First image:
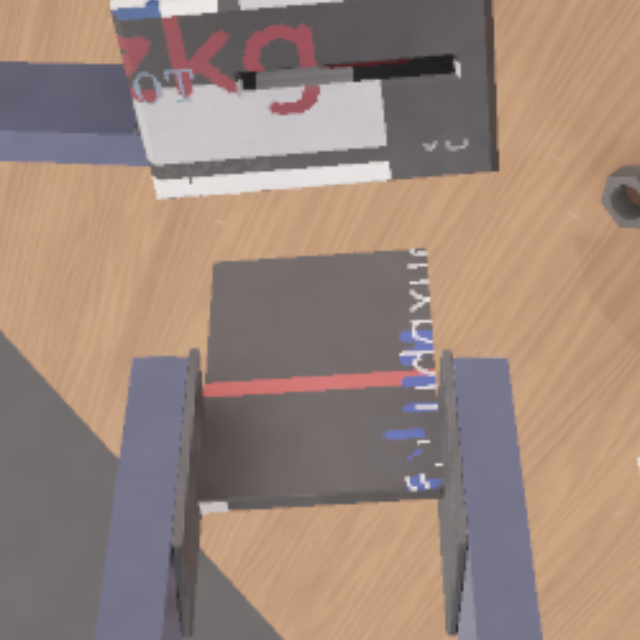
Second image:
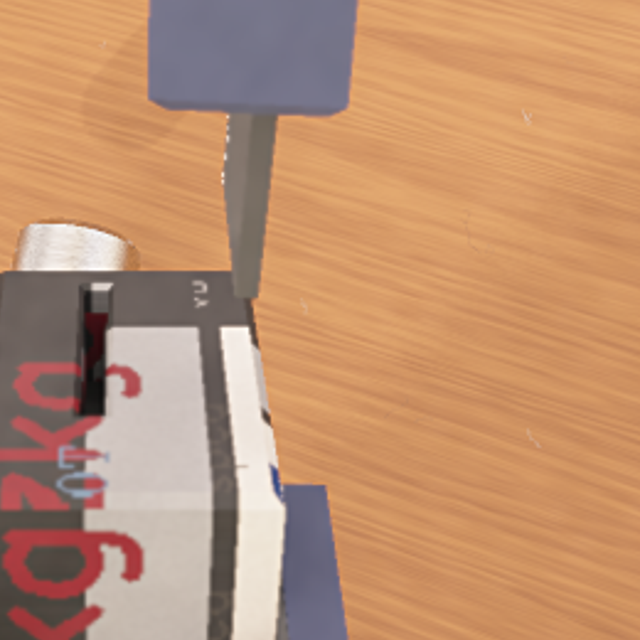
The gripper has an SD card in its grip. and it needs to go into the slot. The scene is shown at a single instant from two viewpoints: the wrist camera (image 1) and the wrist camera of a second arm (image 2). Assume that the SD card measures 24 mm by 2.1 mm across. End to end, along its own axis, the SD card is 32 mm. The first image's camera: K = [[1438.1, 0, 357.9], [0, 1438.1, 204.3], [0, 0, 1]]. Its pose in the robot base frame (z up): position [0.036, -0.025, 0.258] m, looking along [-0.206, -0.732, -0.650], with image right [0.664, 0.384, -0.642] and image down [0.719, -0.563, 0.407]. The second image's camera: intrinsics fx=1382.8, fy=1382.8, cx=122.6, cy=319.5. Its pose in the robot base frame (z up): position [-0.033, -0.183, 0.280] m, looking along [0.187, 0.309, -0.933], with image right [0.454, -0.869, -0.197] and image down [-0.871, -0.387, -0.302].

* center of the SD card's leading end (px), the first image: (320, 260)
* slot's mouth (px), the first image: (347, 76)
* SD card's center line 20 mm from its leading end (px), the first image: (320, 401)
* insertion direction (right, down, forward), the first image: [-0.02, -0.67, 0.74]
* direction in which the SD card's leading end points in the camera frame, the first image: [-0.02, -0.70, 0.71]
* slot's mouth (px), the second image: (94, 345)
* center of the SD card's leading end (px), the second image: (238, 235)
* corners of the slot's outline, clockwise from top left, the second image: (84, 286), (108, 286), (106, 414), (78, 414)
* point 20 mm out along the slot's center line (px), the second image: (92, 169)
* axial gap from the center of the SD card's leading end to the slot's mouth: 15 mm
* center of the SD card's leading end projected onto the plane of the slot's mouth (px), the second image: (232, 370)
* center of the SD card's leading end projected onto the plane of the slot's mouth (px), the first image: (320, 171)

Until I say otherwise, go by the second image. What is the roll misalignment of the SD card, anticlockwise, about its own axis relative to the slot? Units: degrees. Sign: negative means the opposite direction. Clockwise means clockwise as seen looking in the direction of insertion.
-1

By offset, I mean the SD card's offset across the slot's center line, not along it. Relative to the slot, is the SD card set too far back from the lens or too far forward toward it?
Too far forward toward the lens, 4 mm.

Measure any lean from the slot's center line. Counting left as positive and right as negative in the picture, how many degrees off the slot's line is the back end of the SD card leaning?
-2°

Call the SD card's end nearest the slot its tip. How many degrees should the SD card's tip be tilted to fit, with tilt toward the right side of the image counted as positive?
2°

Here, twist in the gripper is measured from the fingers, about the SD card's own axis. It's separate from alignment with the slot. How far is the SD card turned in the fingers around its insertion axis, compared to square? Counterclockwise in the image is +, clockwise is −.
6°

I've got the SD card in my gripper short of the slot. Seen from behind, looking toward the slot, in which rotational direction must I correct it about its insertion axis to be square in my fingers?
Clockwise

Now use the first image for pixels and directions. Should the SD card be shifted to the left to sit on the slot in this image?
No

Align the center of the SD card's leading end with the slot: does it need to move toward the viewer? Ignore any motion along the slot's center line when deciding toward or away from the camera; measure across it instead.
yes

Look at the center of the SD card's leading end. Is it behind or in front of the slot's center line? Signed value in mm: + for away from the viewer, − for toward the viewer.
14
